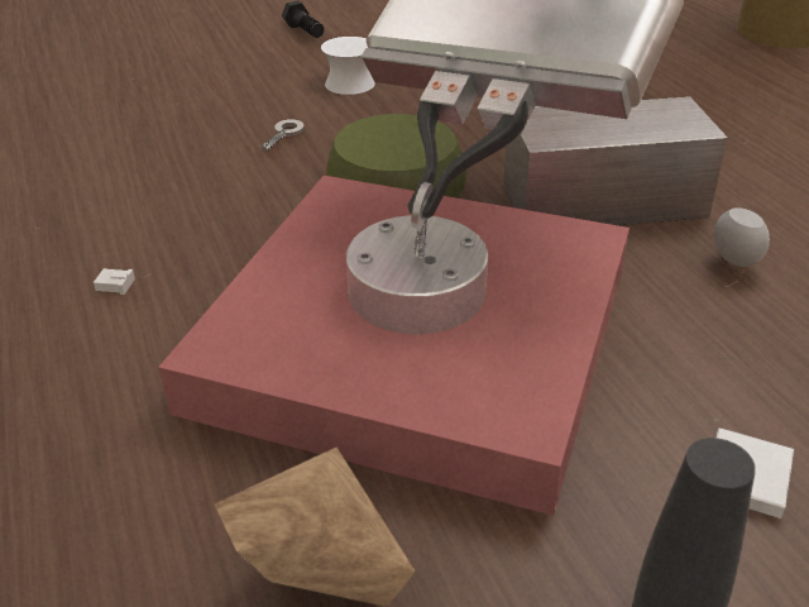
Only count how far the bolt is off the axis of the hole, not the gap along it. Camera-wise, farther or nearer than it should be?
Farther

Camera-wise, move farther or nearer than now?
Nearer

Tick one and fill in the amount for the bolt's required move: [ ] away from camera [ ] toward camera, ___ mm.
Toward camera, 3.9 mm

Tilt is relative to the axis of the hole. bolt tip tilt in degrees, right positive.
-2

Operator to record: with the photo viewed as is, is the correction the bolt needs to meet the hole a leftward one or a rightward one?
Rightward

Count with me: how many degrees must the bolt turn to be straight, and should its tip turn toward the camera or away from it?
18 degrees, toward the camera.
